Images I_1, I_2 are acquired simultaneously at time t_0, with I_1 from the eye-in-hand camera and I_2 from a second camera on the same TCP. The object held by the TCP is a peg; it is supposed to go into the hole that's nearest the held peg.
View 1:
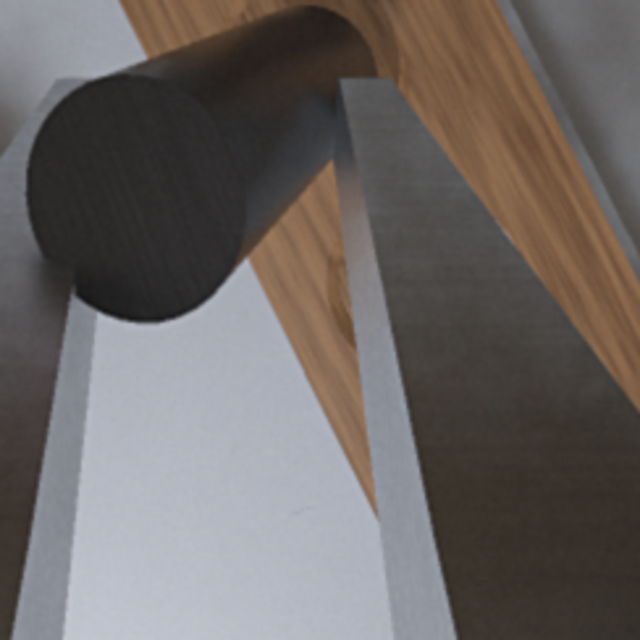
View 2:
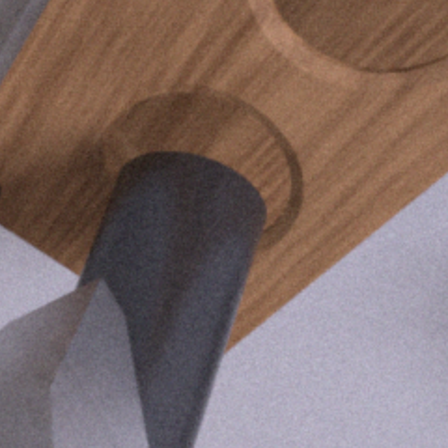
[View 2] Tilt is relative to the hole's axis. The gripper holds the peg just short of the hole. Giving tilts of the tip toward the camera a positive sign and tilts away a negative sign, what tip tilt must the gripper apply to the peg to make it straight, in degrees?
-13°
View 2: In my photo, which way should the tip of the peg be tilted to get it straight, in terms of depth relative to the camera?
Away from the camera
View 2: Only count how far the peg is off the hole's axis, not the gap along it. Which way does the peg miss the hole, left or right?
right
